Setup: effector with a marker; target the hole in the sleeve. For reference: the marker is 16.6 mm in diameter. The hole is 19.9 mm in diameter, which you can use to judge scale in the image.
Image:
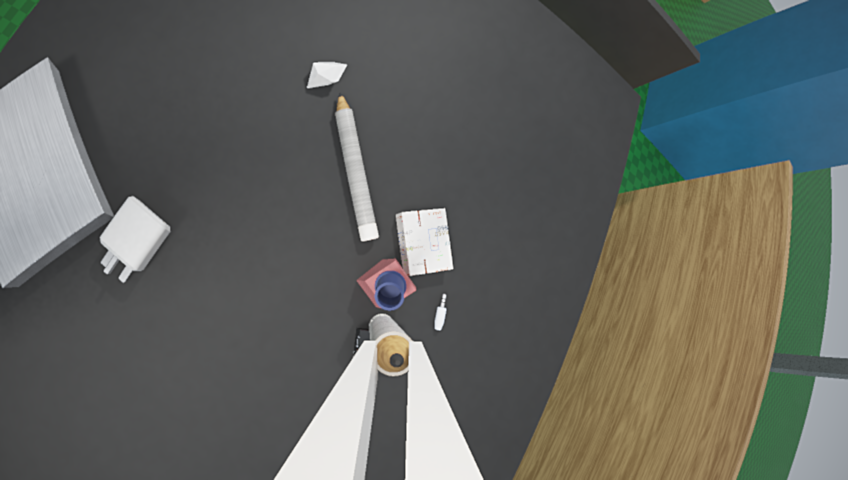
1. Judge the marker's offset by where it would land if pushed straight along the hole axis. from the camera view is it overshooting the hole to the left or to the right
to the left
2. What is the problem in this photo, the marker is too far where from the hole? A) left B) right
A
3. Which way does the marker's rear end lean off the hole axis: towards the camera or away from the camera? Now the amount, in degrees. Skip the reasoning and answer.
Towards, 19°
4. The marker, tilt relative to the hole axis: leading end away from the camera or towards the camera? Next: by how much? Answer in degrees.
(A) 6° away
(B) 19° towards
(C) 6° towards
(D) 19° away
D
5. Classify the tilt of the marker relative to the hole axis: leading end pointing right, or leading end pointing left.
Left
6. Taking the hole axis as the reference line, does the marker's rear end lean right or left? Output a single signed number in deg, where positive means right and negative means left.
3
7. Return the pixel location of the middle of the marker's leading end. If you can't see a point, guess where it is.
(381, 326)
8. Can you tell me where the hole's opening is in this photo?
(389, 296)
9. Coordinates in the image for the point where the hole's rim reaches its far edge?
(388, 307)
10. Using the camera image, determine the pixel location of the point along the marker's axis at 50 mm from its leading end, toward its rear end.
(385, 333)
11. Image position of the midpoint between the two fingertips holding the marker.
(393, 357)
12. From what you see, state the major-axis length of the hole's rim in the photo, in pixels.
24 px
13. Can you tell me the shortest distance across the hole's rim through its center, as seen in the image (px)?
23 px
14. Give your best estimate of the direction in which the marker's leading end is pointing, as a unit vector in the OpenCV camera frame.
[-0.14, 0.11, 0.98]
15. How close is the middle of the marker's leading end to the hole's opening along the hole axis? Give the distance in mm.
Unclear at this size: roughly 52 to 88 mm. A closer look would settle it.
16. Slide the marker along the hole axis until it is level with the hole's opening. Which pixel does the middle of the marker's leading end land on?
(385, 295)
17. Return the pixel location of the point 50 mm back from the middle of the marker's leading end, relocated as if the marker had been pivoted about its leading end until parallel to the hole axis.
(377, 361)
